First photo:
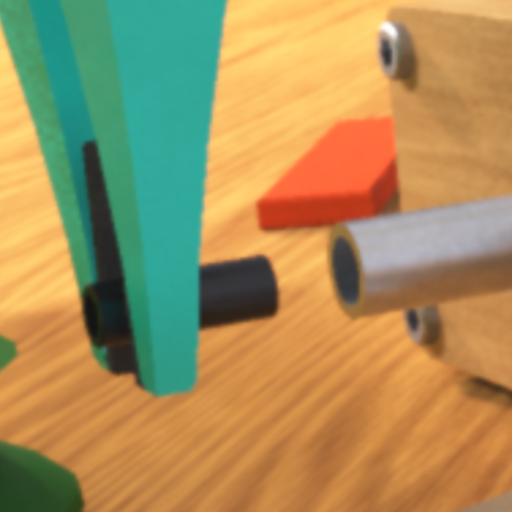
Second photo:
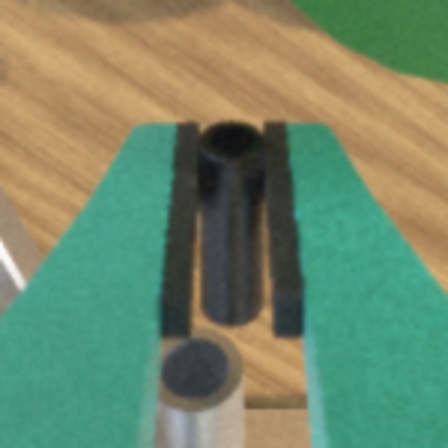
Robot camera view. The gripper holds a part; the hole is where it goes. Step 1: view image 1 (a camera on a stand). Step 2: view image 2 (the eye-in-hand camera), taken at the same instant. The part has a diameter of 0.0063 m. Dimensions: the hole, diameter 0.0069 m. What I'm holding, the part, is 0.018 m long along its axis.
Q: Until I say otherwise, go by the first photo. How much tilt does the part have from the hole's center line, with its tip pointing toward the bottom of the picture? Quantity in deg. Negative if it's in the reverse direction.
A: 0.0
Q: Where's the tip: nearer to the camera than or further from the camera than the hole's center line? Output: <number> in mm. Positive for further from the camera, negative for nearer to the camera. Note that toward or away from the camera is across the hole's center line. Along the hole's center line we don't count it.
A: 4
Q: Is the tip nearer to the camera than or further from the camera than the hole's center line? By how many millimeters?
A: Further, 4 mm
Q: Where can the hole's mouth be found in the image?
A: (345, 271)
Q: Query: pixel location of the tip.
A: (267, 286)
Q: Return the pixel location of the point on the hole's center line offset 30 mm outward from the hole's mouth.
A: (46, 323)
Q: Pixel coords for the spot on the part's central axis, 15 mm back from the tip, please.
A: (119, 311)
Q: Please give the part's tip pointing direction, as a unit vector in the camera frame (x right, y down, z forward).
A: [0.89, -0.14, 0.43]
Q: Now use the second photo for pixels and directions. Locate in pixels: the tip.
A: (232, 300)
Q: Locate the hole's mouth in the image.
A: (194, 367)
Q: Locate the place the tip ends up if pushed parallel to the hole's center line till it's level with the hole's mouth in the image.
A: (232, 359)
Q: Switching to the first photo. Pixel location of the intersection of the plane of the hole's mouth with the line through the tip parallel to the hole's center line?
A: (332, 274)
